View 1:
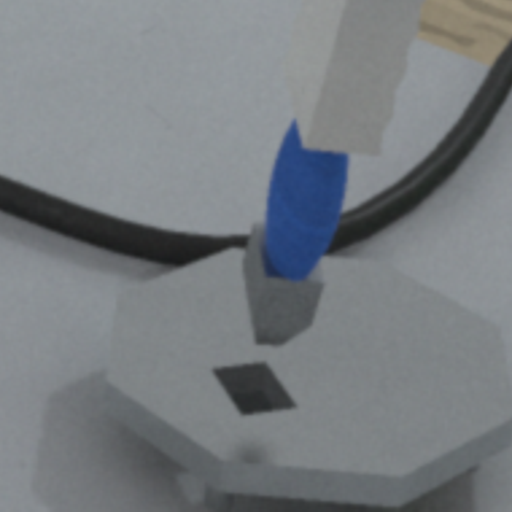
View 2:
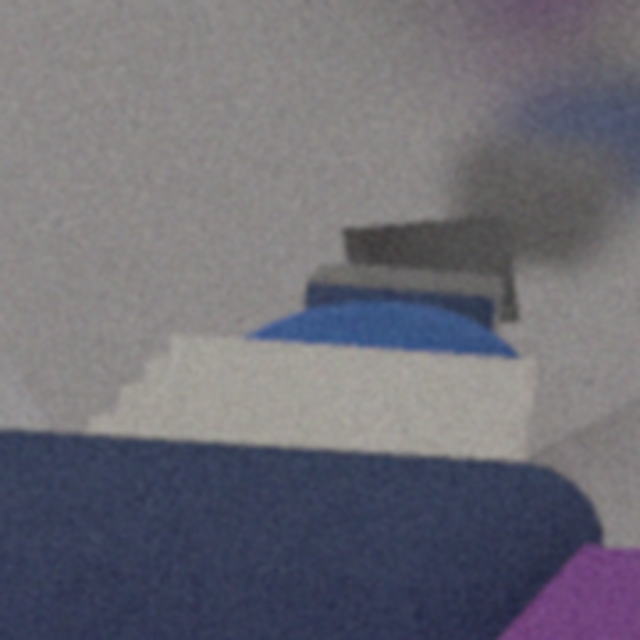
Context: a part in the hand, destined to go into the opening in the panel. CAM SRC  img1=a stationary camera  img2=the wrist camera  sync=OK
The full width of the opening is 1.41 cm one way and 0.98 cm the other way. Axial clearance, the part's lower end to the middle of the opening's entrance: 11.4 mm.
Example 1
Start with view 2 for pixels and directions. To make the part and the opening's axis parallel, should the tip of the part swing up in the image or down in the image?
Up
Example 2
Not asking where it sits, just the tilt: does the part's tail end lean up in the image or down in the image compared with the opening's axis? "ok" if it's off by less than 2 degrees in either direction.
Up
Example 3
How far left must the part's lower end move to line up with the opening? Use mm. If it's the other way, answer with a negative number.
2
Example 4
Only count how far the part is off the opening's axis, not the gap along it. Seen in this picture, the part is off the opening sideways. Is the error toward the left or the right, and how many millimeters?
Toward the right, 2 mm
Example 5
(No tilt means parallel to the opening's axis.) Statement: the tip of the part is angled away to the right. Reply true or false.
false
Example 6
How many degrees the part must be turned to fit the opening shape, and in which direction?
13° counterclockwise
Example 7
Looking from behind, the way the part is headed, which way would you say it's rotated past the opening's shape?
Clockwise.
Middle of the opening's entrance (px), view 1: (253, 388)
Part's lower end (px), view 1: (265, 332)
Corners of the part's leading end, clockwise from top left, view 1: (250, 319), (275, 321), (280, 346), (255, 344)
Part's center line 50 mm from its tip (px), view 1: (339, 74)
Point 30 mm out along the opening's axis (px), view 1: (271, 223)
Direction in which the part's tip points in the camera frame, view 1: [-0.23, 0.88, 0.41]
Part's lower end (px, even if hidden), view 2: (417, 309)
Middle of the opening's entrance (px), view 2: (431, 275)
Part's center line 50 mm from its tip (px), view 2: (336, 463)
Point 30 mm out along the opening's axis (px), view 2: (324, 383)
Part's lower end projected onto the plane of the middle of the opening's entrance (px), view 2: (453, 273)
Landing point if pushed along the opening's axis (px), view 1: (258, 394)
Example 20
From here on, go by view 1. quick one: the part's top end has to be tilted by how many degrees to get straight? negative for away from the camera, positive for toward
-7°
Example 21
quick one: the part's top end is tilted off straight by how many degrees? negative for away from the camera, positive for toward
+7°
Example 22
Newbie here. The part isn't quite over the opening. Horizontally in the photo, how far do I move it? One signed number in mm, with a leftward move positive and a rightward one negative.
+1 mm
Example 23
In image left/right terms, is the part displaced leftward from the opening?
No
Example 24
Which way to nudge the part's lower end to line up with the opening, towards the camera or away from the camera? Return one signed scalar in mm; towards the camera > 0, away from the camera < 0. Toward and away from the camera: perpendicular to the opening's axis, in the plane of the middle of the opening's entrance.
-2
